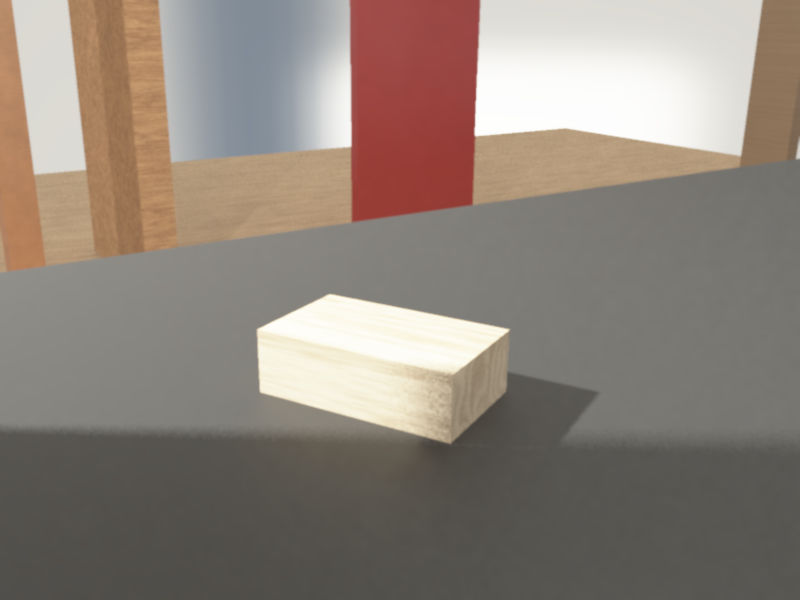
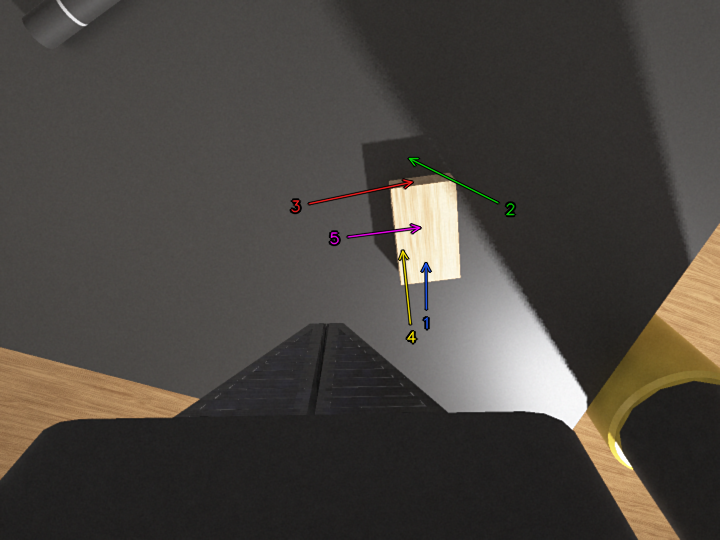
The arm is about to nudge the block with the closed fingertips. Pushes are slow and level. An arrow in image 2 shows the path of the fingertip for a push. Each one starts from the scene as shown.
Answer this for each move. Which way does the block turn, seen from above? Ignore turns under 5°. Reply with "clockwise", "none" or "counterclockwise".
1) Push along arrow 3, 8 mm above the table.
clockwise
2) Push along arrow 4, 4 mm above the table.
clockwise
